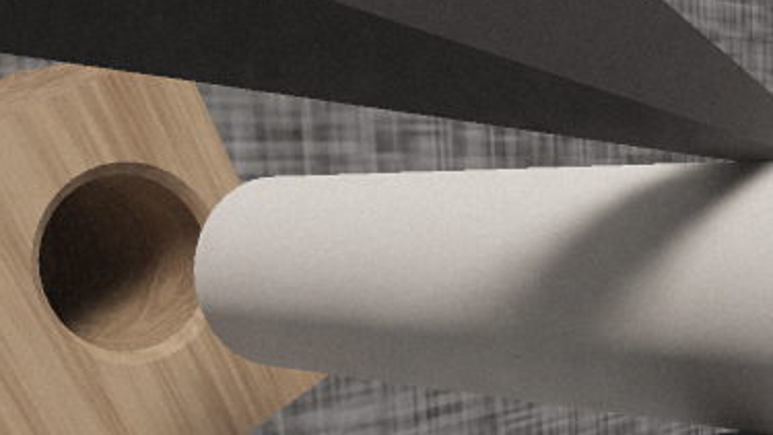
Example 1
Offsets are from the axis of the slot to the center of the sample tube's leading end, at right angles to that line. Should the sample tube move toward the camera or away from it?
toward
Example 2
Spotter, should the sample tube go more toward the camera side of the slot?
Yes
